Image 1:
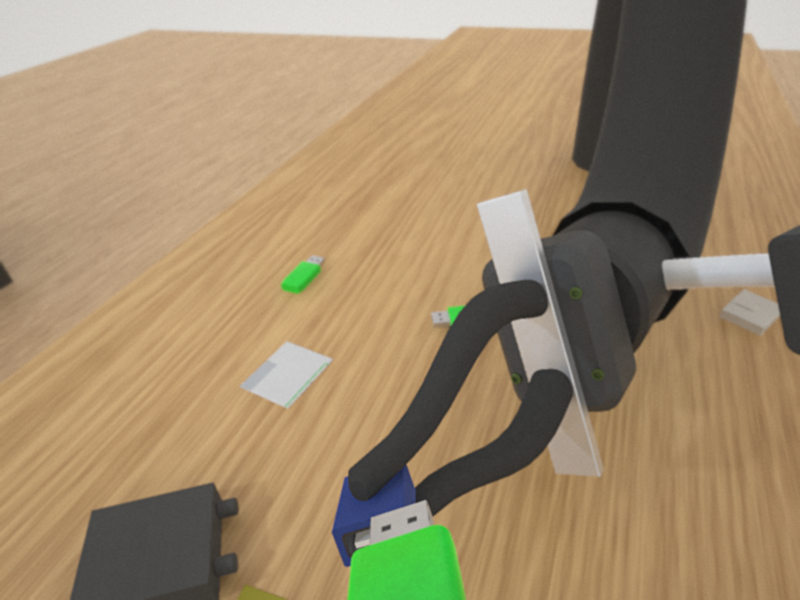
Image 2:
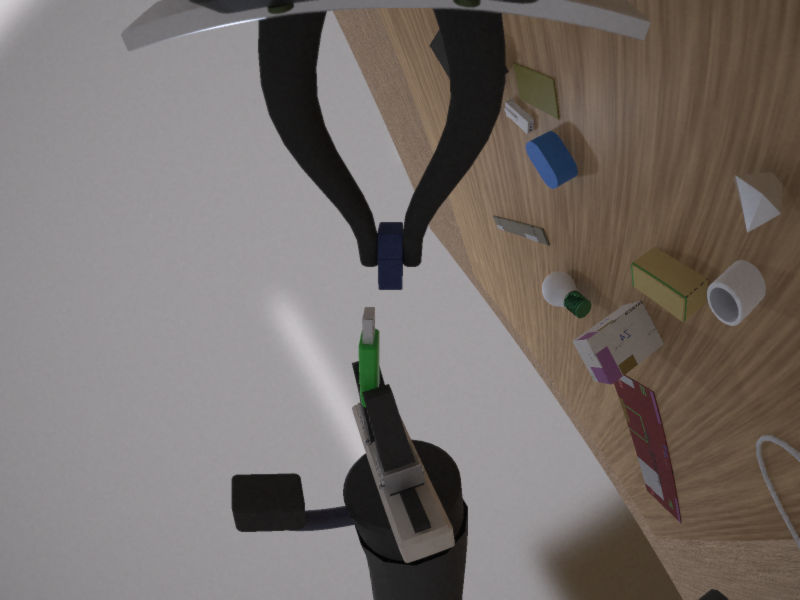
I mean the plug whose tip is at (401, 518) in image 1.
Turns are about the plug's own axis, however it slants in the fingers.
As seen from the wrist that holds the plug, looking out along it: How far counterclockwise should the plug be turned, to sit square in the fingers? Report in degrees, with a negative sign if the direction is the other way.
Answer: -17.8
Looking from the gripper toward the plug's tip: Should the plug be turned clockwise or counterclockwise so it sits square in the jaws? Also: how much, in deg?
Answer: Clockwise, 17.8°
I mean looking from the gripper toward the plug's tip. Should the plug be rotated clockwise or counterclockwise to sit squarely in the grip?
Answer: Clockwise
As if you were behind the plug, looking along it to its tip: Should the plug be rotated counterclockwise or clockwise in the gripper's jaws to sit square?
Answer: Clockwise
